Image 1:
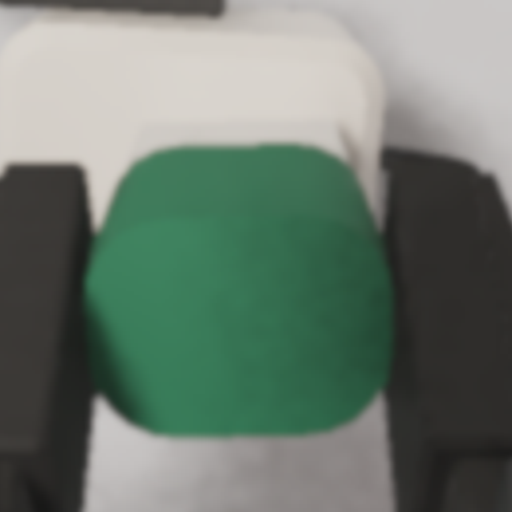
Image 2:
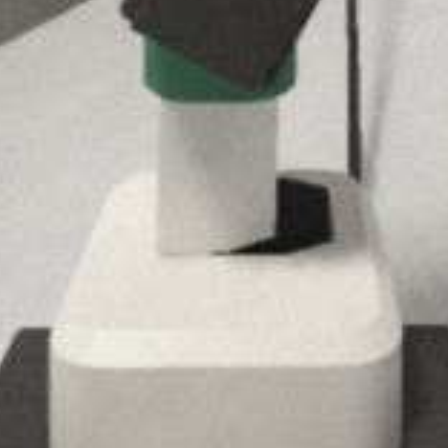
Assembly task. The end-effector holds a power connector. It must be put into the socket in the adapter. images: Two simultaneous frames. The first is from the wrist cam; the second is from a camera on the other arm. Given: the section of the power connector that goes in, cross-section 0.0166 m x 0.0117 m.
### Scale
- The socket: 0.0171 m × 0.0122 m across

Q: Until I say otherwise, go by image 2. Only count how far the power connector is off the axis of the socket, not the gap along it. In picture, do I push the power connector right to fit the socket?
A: Yes
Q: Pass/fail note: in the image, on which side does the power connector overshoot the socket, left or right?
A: Left
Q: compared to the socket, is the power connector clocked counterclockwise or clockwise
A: counterclockwise
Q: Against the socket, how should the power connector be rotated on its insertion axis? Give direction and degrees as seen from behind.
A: Clockwise 4.9°
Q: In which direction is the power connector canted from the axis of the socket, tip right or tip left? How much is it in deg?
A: left, 1.6°
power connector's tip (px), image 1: (238, 185)
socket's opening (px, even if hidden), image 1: (236, 252)
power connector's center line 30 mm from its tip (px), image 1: (239, 314)
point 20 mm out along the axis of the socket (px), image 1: (241, 334)
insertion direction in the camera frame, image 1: [-0.03, -0.29, 0.96]
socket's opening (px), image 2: (274, 212)
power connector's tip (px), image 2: (215, 210)
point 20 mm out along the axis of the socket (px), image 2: (275, 27)
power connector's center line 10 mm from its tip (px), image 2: (218, 118)
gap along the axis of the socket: 0.4 mm
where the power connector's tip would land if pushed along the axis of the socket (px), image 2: (215, 214)
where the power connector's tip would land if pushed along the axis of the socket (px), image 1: (238, 183)
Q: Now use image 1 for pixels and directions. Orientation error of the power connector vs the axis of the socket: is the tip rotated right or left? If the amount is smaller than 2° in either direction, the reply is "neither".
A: neither
